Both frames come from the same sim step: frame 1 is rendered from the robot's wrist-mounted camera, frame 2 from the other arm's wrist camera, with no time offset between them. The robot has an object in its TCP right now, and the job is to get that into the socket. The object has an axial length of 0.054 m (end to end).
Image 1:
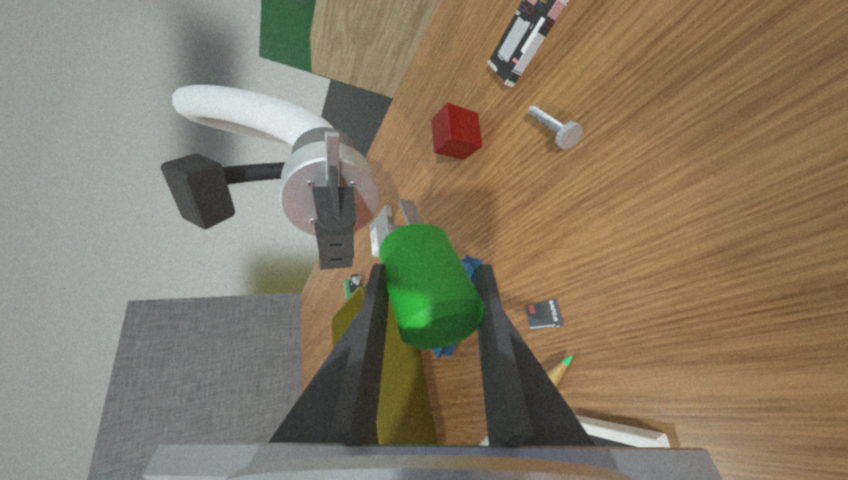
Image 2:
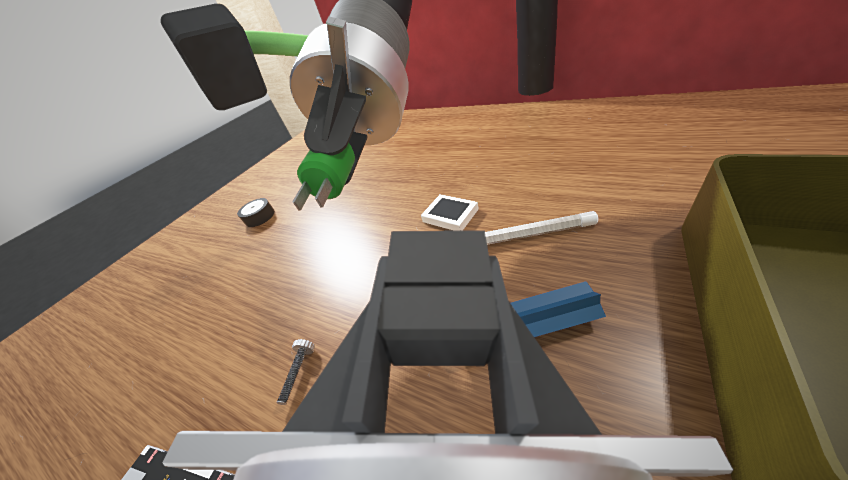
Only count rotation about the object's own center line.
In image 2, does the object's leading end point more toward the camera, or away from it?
toward
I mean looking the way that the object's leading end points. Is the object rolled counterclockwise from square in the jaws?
no
